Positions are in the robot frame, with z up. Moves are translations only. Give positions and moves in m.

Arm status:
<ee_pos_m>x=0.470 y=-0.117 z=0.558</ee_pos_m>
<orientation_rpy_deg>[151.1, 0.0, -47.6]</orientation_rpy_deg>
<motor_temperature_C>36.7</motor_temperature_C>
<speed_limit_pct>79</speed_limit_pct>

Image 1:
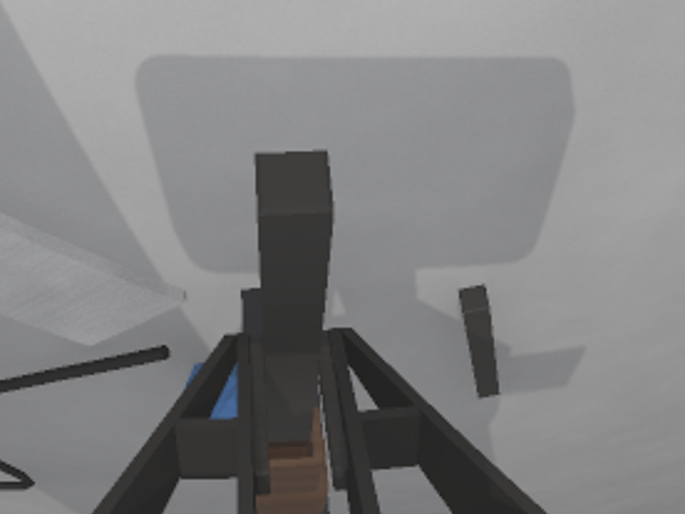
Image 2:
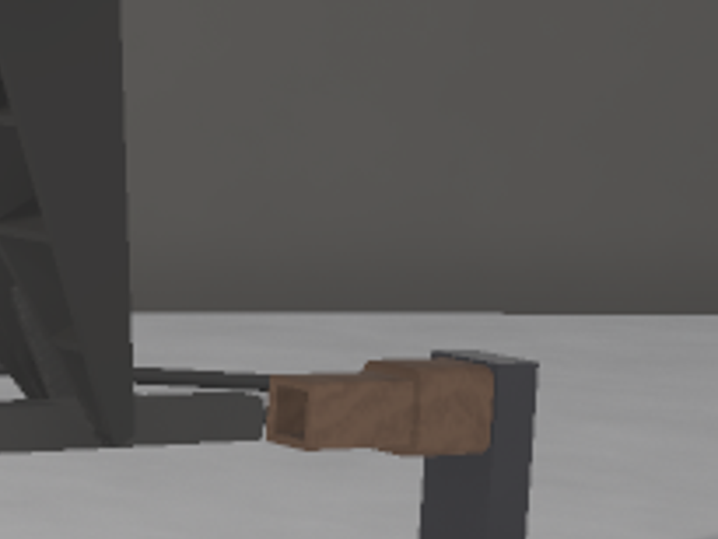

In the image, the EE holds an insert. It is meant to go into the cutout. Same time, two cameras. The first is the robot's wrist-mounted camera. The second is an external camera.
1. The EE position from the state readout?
x=0.470 y=-0.117 z=0.558
